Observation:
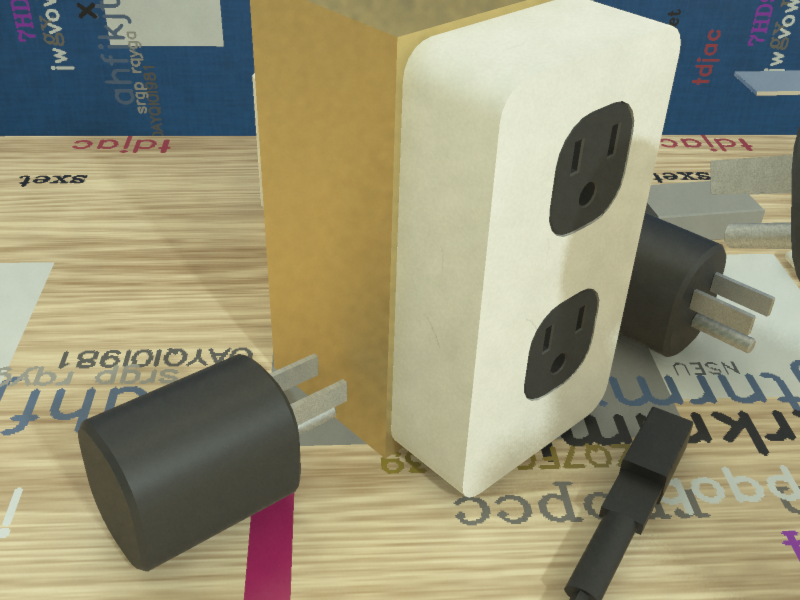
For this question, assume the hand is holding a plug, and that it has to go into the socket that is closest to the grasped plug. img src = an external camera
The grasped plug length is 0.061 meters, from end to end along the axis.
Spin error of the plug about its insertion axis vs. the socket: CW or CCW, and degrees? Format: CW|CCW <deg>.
CW 18

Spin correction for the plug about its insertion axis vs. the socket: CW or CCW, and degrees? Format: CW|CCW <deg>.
CCW 18

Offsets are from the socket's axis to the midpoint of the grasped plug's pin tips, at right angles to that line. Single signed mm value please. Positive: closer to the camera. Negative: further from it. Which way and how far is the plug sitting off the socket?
3

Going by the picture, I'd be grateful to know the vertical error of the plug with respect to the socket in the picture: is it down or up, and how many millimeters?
Up, 5 mm

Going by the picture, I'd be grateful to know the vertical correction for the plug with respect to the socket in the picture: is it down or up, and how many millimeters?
Down, 5 mm

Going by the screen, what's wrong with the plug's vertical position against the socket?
It's high

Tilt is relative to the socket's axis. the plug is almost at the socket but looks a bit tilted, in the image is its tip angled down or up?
its tip is angled down.

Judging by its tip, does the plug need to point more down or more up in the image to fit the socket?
up

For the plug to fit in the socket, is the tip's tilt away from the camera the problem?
Yes

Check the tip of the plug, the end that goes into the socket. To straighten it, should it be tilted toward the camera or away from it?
Toward the camera
